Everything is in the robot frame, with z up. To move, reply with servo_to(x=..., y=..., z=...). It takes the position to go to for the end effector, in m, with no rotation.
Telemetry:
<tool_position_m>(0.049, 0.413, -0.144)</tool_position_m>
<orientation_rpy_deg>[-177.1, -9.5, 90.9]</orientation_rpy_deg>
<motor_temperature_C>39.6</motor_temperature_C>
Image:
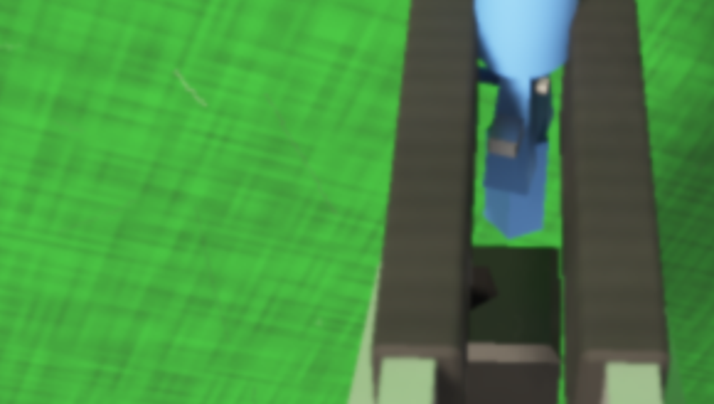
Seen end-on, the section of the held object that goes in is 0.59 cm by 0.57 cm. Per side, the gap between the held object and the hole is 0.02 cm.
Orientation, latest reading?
[-177.1, -9.5, 90.9]
